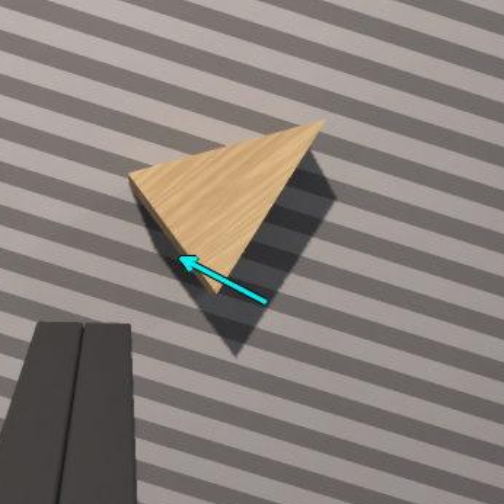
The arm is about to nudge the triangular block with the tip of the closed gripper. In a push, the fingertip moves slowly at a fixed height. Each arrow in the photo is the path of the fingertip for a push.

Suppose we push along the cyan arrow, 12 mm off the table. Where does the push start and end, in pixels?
From (264, 301) to (182, 258)

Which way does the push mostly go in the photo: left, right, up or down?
left

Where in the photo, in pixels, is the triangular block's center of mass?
(218, 200)

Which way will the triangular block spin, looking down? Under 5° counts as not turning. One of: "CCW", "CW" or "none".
CW
